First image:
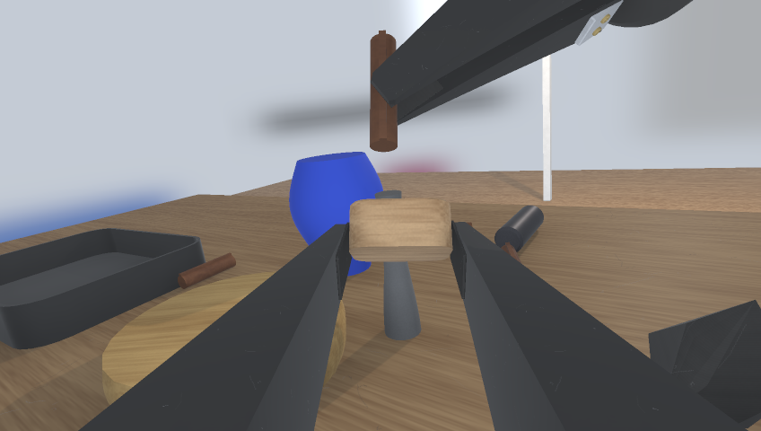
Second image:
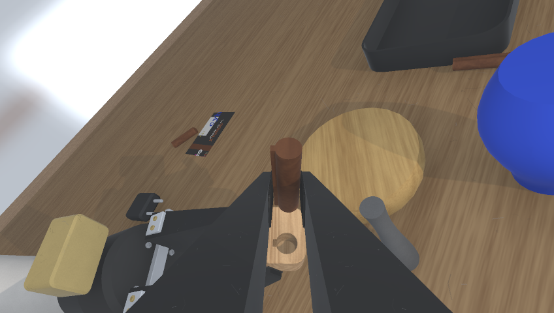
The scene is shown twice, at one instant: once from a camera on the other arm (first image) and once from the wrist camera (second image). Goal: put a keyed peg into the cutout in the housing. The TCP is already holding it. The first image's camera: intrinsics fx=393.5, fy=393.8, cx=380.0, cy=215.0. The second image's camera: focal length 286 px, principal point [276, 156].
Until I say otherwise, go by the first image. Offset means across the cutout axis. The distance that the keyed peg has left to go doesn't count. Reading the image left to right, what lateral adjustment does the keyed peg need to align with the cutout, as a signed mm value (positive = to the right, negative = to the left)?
+11.5 mm
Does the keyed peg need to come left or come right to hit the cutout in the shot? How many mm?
Right, 11.5 mm
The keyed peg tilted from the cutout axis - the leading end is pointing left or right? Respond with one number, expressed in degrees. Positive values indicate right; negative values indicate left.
0.0
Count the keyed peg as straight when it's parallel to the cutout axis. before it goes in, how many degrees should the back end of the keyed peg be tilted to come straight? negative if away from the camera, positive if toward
-2.2°
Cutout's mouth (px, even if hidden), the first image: [415, 212]
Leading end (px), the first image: [383, 146]
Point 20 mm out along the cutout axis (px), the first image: [414, 161]
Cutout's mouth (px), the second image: [286, 242]
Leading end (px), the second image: [288, 203]
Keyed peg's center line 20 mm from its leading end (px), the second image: [288, 183]
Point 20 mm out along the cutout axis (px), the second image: [287, 229]
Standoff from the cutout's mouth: 26.7 mm
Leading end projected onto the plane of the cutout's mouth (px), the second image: [286, 223]
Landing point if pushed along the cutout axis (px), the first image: [384, 213]
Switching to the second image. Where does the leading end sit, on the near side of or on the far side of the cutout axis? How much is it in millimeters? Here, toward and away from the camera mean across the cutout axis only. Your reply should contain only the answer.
11.5 mm to the far side
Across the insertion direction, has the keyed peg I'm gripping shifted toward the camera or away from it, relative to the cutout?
It has shifted away from the camera.
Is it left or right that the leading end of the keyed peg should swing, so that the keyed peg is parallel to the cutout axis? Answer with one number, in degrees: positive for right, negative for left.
-2.2
